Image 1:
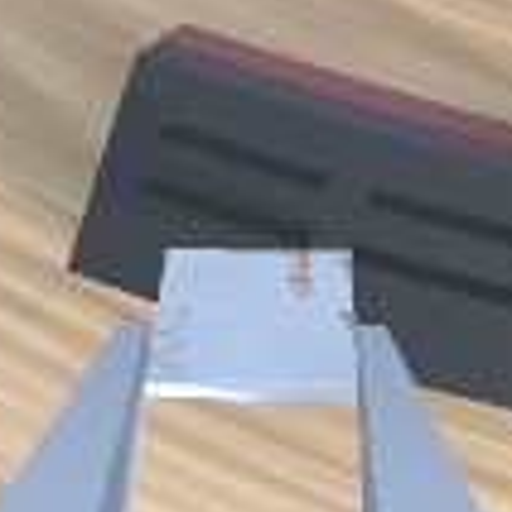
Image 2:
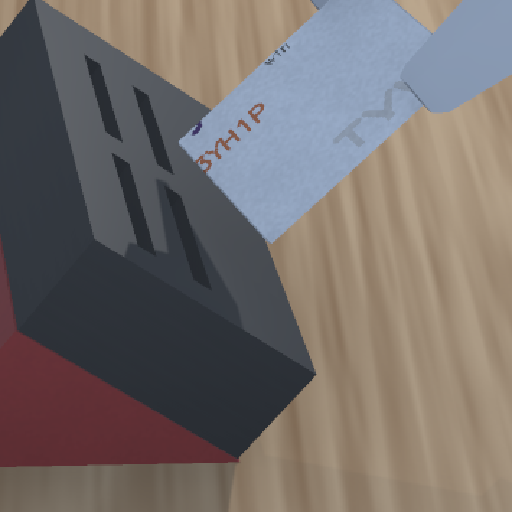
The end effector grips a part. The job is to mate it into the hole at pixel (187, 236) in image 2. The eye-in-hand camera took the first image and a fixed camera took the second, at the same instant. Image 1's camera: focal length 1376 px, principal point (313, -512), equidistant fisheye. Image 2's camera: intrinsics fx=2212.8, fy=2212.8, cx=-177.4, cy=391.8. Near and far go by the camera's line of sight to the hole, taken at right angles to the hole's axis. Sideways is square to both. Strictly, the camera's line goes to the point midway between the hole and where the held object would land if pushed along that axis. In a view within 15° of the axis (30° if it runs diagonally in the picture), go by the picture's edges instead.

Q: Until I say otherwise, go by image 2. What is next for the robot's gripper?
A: Swing the part's back end 7° left and 15° towards the camera, pivoting on its leading end. Roll it 16° clockwise, as seen from its back end. Move the part 7.4 mm towards the camera. Then slide it straight in.
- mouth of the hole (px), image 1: (223, 211)
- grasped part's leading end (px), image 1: (258, 256)
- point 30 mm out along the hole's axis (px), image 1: (180, 271)
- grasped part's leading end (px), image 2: (222, 192)
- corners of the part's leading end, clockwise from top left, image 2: (177, 142), (185, 151), (270, 244), (262, 236)
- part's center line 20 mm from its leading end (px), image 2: (339, 83)
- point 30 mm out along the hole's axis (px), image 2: (343, 55)
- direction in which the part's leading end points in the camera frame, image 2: [-0.71, 0.67, 0.21]
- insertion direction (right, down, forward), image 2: [-0.56, 0.70, 0.44]
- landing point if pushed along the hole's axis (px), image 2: (196, 221)
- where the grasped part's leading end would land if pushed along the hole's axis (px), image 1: (263, 246)
